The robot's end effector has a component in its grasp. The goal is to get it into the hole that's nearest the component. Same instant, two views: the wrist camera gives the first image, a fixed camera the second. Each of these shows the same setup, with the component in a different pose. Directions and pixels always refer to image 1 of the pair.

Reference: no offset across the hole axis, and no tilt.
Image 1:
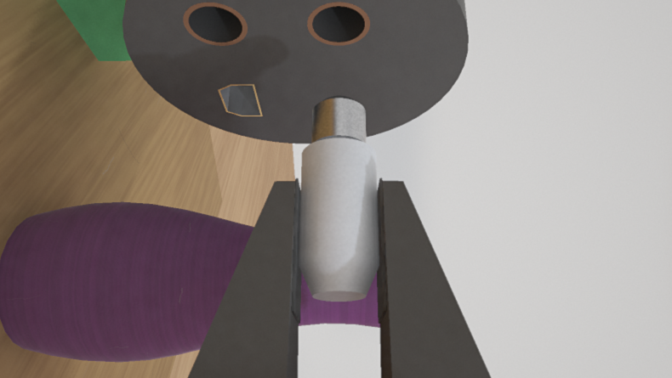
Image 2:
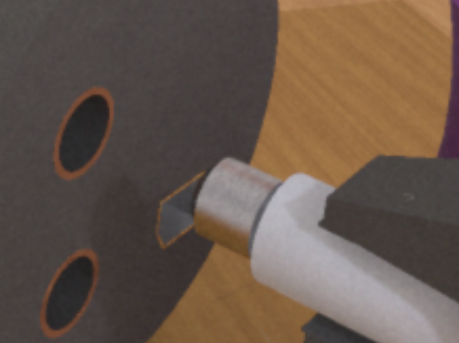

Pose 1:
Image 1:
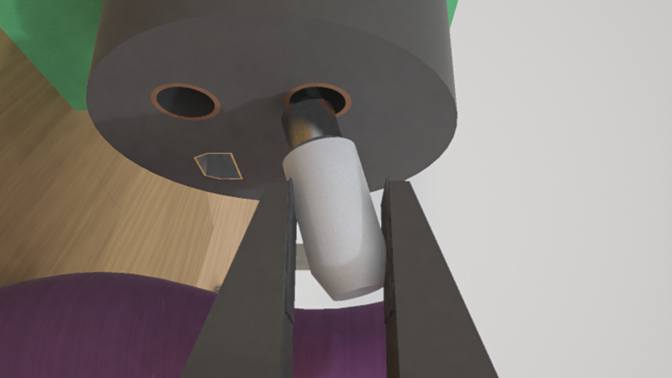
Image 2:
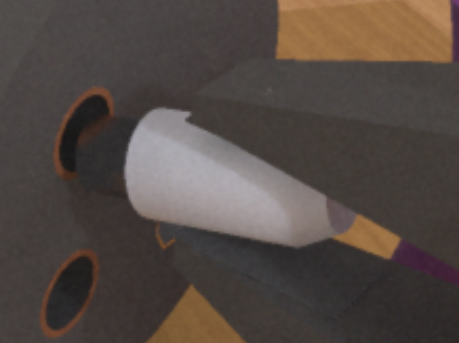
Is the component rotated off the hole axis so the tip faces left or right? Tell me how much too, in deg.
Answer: Left, 15°

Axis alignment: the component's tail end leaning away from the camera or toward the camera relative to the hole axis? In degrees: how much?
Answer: Away, 1°

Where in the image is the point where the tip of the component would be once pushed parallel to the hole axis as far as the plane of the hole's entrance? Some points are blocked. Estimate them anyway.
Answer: (305, 102)

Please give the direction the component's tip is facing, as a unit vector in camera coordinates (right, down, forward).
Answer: [-0.26, -0.91, 0.31]
